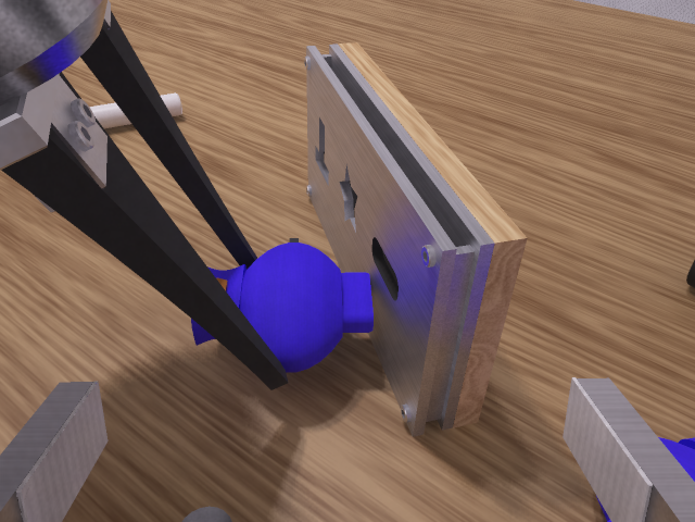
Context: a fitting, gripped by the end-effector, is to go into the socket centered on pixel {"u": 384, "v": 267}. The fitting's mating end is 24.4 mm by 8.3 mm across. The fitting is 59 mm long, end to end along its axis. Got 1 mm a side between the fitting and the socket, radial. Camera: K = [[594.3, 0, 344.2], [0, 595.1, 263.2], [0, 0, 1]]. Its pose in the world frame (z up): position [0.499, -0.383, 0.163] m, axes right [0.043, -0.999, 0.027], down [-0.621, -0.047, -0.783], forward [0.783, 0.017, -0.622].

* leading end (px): [370, 301]
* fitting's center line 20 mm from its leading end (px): [313, 302]
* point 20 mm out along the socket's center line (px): [325, 277]
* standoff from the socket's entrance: 2.8 mm
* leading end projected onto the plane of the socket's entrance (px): [378, 300]
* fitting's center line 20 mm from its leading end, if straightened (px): [314, 311]
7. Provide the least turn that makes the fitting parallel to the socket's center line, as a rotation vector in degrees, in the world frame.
[1, 0, 13]
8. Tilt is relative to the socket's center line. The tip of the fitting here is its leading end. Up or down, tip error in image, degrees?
Down 8°
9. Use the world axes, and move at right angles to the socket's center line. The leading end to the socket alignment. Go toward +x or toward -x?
-x
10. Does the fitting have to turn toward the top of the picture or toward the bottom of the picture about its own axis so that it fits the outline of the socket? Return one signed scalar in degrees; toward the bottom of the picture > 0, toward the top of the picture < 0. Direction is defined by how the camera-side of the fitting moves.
-4
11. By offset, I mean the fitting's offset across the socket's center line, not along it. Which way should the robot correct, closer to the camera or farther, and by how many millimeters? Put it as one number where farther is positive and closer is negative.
-13.2 mm
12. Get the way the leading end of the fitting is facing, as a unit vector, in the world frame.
[0.08, -1.00, 0.01]
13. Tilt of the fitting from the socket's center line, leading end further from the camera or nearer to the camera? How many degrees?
nearer, 10°
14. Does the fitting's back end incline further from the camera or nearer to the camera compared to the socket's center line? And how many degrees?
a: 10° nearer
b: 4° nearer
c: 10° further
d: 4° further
c
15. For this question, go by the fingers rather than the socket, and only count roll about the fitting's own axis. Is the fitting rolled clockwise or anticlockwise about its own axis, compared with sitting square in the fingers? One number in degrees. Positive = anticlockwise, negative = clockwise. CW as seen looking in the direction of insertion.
0
